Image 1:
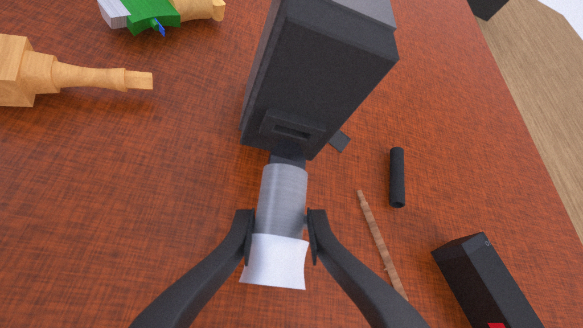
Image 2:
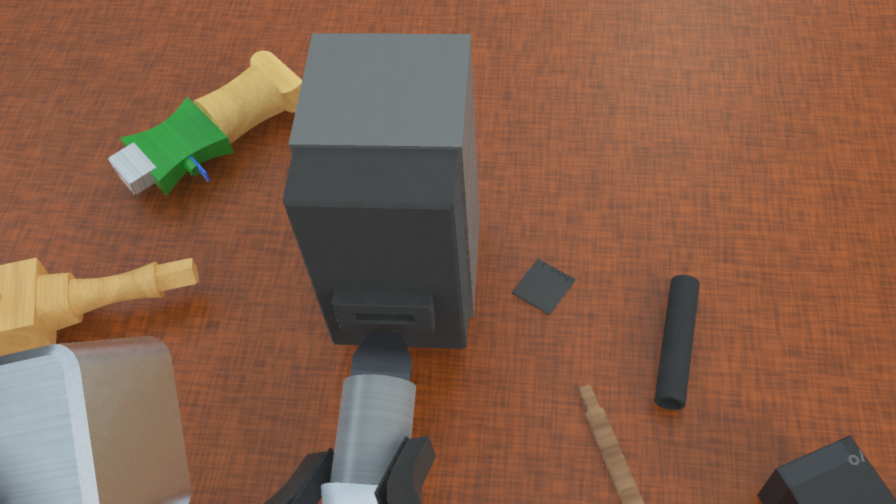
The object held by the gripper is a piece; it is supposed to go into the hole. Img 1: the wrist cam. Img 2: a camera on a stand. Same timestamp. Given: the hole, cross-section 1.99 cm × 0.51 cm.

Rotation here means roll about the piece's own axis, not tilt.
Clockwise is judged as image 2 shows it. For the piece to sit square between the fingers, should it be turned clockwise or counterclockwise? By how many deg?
Counterclockwise, 19.7°
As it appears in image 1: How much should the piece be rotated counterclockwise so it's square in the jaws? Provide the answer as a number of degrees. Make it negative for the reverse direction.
19.7
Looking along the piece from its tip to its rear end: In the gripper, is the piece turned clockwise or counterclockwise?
Counterclockwise
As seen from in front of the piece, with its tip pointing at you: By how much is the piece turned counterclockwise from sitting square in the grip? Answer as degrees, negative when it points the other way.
19.7
